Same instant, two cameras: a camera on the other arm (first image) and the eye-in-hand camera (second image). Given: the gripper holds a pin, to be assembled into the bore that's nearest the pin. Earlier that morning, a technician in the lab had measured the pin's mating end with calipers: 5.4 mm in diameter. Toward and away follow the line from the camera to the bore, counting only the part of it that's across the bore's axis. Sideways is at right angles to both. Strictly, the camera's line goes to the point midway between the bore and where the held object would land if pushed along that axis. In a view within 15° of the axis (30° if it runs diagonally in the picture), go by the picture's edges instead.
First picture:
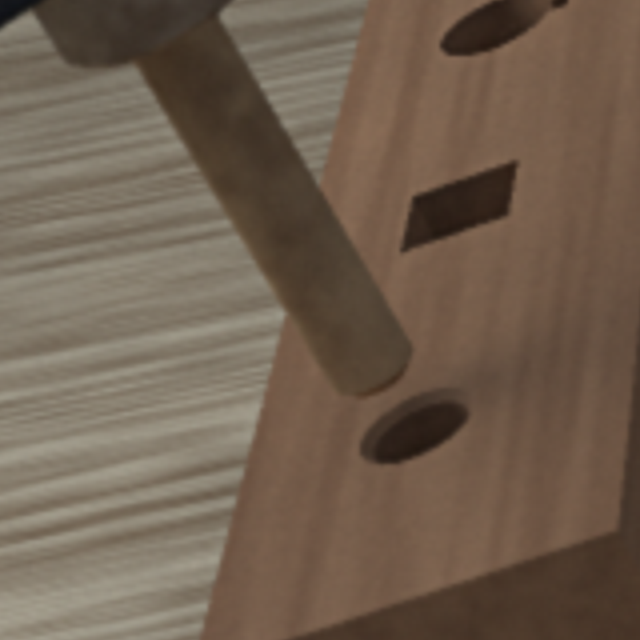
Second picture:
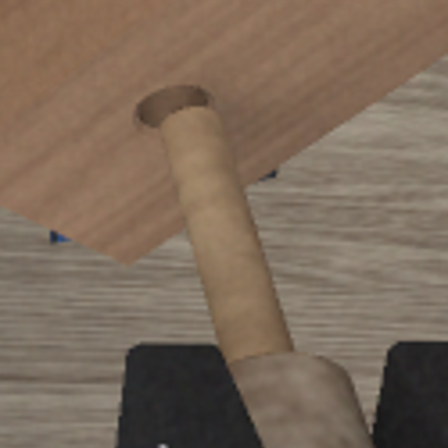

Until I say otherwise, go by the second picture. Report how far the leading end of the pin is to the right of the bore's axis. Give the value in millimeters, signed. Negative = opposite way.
1.0
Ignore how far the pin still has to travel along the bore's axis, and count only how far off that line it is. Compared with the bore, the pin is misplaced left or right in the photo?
Right
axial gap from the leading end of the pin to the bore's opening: 2.8 mm
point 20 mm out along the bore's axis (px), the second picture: x=236, y=305
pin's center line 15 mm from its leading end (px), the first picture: x=258, y=177
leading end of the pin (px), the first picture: x=379, y=378
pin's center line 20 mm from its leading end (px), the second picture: x=247, y=316
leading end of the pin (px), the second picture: x=188, y=119
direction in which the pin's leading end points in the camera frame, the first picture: [0.36, 0.78, 0.51]
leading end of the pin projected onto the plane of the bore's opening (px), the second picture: x=180, y=94
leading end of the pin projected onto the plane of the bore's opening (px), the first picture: x=399, y=415
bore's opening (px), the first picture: x=416, y=425
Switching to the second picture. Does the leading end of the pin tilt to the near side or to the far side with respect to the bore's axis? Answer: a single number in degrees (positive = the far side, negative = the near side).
1.2
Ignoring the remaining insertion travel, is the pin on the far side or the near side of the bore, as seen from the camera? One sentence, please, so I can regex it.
It is on the near side.
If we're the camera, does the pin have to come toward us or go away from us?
away from us
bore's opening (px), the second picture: x=174, y=112
